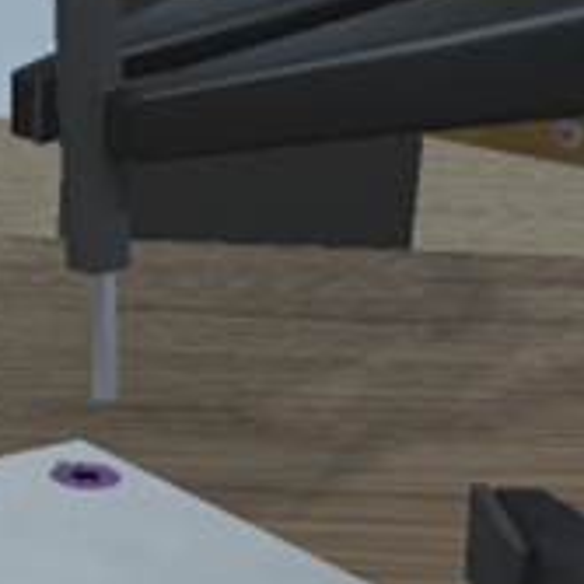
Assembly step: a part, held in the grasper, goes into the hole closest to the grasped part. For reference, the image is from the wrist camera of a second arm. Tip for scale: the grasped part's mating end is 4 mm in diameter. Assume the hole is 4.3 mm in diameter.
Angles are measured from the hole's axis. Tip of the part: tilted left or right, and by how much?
Right by 6°

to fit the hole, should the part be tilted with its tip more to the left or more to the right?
left
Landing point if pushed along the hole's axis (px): (99, 485)
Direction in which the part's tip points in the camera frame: [0.05, 0.98, 0.20]

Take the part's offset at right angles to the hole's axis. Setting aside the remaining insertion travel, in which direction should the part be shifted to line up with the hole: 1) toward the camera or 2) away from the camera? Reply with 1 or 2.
2

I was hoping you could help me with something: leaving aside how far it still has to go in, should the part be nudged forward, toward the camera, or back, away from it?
back

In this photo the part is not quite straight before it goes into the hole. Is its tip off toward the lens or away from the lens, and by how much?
Toward the lens, 5°

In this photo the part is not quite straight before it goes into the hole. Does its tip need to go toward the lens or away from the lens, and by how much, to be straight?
Away from the lens, 5°
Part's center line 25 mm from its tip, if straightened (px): (116, 216)
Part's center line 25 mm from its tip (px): (96, 213)
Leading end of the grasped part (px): (104, 401)
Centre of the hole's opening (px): (85, 475)
